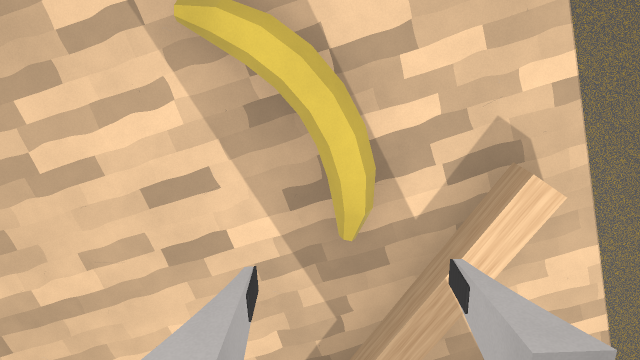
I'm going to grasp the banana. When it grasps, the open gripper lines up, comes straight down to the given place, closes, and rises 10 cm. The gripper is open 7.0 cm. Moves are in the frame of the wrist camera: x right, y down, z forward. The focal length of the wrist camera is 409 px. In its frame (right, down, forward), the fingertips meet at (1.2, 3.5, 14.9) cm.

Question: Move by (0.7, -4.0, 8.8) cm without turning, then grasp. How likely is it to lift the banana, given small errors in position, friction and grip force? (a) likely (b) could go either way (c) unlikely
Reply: c

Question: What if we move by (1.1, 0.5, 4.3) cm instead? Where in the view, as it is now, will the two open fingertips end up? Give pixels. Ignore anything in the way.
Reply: (295, 267) and (444, 261)

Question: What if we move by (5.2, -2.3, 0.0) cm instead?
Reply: (400, 214) and (591, 207)
